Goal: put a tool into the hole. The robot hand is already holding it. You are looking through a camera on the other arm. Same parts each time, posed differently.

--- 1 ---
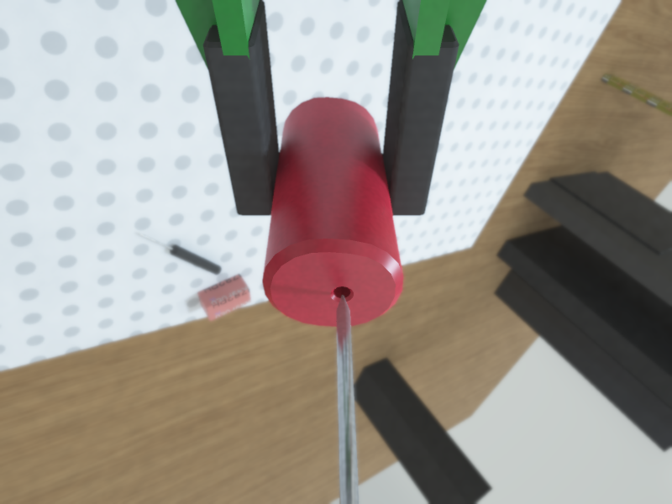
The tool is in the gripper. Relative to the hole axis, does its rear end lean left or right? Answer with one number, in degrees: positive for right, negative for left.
-0.2
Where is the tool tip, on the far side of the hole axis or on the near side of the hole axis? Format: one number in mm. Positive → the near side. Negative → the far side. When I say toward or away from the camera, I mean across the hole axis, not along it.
0
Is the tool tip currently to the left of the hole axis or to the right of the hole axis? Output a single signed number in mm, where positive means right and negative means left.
0

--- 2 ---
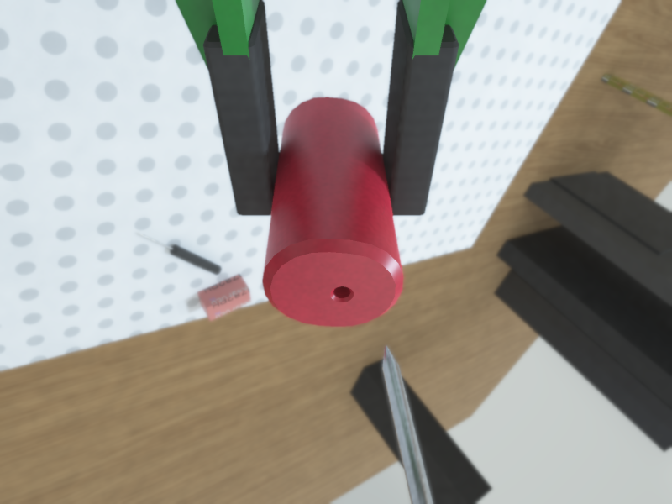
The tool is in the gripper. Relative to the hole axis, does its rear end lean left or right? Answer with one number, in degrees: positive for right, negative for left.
5.1
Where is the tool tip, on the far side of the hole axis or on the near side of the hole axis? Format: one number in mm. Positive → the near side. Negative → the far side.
3
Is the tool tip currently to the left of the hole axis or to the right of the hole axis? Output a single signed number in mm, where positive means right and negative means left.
5

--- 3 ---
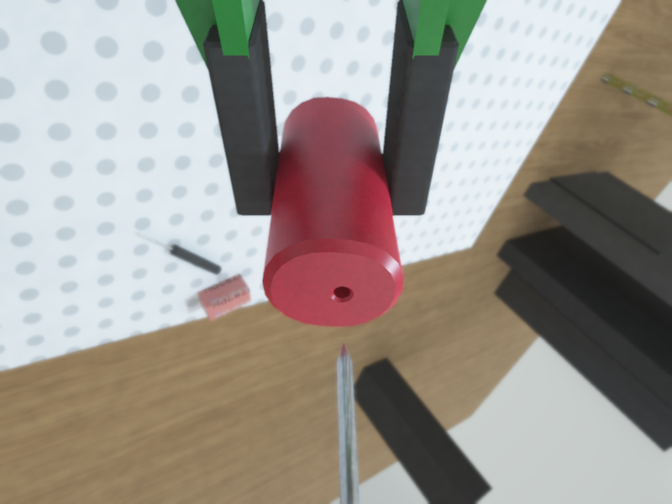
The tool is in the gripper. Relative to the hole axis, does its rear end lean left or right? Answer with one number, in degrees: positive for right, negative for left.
0.0
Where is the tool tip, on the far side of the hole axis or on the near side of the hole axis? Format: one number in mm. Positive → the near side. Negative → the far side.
0
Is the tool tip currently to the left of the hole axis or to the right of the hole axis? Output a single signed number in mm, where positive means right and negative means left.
0

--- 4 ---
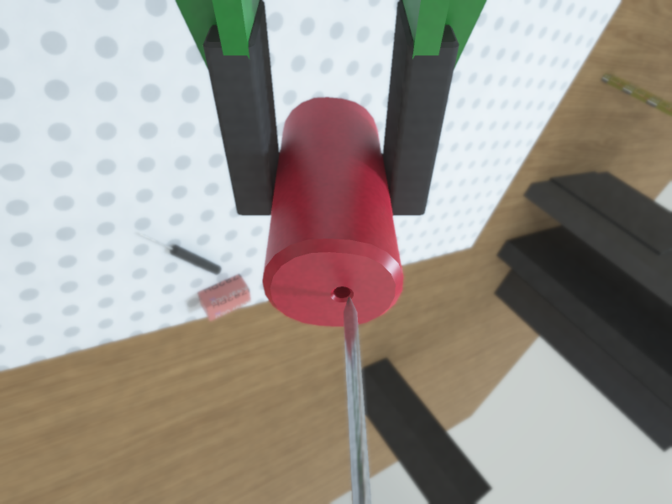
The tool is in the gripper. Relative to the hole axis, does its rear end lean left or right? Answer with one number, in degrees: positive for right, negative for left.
0.4
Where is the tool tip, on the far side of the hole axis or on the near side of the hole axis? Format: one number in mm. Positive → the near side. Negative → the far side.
0
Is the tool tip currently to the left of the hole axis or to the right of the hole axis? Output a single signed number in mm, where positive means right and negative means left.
1

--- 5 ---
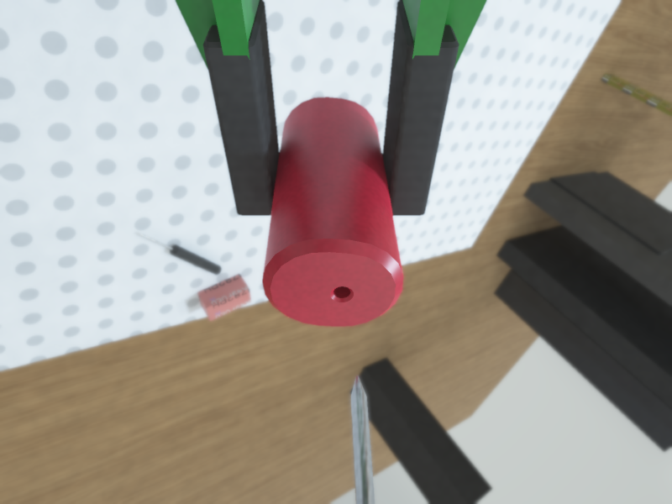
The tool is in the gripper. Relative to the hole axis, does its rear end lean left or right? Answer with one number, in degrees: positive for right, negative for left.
0.2
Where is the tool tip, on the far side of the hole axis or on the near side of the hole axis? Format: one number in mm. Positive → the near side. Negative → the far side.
-1
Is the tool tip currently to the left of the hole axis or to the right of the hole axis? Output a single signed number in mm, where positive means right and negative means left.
1

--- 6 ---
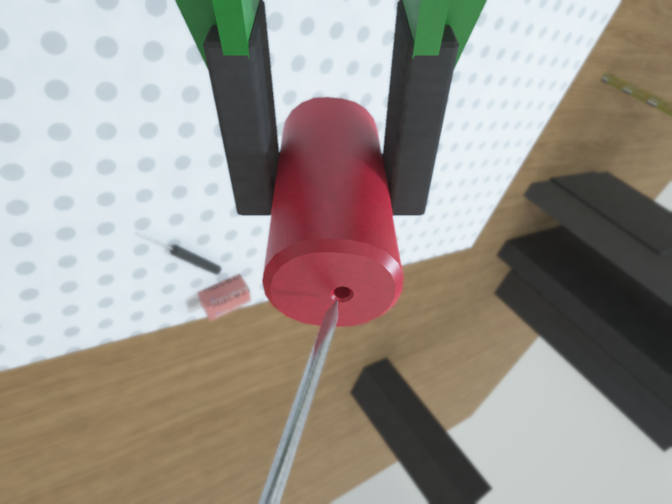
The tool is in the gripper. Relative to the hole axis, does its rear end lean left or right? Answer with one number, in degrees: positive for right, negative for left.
-14.9
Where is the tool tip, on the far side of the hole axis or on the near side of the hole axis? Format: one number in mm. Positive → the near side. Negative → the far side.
0
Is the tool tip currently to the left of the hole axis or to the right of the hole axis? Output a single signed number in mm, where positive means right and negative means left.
-1

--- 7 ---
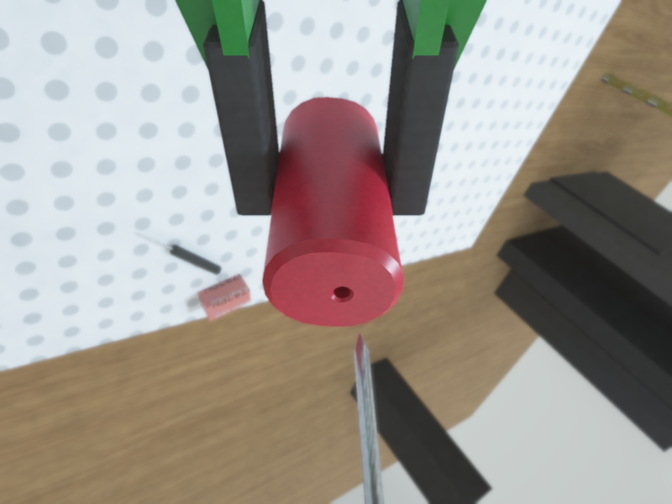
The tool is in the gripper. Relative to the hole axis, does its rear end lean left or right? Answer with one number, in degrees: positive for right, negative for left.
0.7
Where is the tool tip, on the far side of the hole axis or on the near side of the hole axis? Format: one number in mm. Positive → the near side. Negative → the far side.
-1
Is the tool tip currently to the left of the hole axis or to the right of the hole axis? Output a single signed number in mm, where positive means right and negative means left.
2
